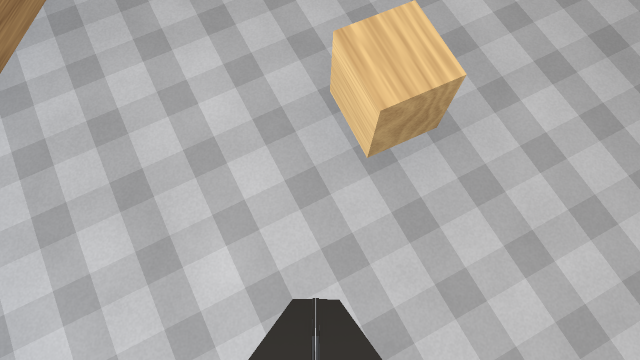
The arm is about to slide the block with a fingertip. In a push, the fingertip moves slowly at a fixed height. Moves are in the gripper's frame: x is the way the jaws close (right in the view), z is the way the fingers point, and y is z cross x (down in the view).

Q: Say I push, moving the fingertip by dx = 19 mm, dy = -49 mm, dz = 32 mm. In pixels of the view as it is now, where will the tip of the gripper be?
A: (380, 110)

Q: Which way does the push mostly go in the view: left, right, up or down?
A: up

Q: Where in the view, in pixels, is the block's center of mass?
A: (389, 83)

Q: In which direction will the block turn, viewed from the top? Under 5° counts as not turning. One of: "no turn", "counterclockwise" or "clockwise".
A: no turn

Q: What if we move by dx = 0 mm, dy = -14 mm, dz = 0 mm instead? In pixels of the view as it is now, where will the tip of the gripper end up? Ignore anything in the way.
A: (316, 258)

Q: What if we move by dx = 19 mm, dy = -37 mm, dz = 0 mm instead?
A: (397, 167)
